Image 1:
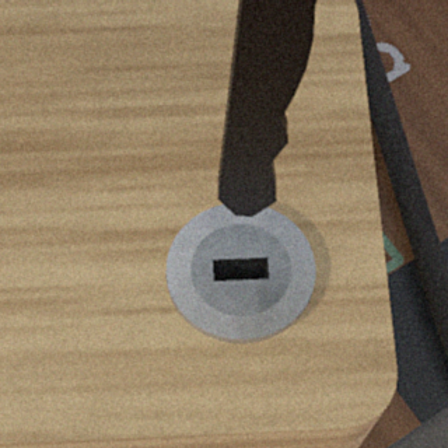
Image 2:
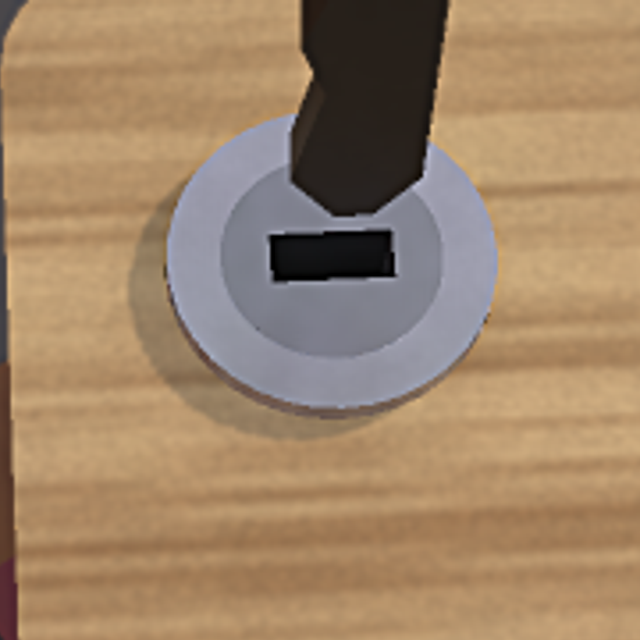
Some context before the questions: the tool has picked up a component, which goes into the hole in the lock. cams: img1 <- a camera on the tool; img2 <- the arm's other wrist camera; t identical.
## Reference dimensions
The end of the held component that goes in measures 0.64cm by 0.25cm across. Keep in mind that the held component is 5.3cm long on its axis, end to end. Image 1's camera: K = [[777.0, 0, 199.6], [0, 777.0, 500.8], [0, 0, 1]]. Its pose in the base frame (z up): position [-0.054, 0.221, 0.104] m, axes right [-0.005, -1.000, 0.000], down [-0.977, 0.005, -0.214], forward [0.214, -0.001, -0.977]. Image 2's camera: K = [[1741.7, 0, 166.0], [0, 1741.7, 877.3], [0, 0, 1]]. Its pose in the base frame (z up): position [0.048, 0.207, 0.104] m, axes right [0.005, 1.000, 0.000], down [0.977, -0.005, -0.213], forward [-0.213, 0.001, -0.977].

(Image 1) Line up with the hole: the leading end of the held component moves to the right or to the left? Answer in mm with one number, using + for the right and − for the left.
0

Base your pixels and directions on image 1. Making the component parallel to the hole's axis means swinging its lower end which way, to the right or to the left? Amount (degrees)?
right, 2.9°

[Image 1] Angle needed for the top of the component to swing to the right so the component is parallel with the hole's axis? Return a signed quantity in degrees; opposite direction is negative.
-2.9

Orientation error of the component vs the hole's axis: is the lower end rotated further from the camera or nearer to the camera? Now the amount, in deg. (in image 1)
nearer, 0.5°

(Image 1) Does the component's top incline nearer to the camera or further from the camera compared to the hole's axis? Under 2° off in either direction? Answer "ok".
ok

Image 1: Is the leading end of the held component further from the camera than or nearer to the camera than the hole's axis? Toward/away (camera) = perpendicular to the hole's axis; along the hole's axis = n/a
further

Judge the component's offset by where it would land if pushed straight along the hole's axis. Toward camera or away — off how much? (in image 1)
2 mm away from the camera.

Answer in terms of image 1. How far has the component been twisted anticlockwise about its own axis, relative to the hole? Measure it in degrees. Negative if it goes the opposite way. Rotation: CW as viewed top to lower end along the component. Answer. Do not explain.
-2.8

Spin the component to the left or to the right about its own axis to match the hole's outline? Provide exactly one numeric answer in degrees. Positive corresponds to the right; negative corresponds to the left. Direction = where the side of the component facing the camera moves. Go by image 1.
2.8
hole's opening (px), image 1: (240, 269)
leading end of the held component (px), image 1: (244, 206)
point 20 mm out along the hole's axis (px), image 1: (251, 165)
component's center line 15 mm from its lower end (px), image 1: (261, 111)
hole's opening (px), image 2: (331, 256)
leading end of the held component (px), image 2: (352, 193)
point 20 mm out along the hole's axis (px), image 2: (374, 1)
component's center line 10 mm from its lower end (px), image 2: (364, 59)
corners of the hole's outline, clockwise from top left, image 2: (268, 234), (391, 229), (395, 277), (271, 282)
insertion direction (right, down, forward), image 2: [0.00, 0.21, 0.98]
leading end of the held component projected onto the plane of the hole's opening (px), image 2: (334, 296)
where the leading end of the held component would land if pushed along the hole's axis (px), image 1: (240, 251)
